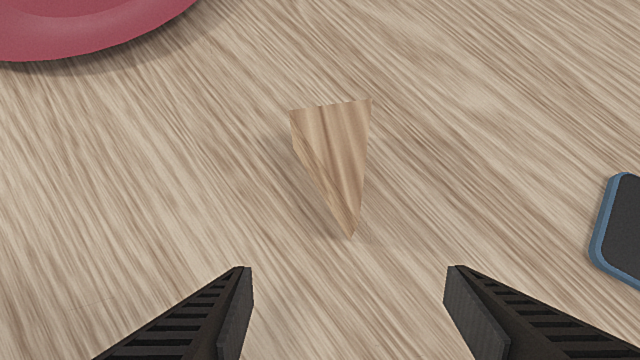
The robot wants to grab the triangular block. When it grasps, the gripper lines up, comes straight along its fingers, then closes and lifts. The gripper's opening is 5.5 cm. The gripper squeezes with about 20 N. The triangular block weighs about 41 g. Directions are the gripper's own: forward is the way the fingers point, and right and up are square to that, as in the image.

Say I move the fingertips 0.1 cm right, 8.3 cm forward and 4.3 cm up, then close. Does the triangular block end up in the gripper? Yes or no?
No

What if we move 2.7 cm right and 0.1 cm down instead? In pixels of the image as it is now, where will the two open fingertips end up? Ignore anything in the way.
[347, 288] and [535, 286]

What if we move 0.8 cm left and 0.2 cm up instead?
[226, 279] and [418, 278]

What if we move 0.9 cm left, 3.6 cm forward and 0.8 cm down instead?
[249, 246] and [385, 246]

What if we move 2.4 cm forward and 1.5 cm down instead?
[267, 279] and [414, 278]
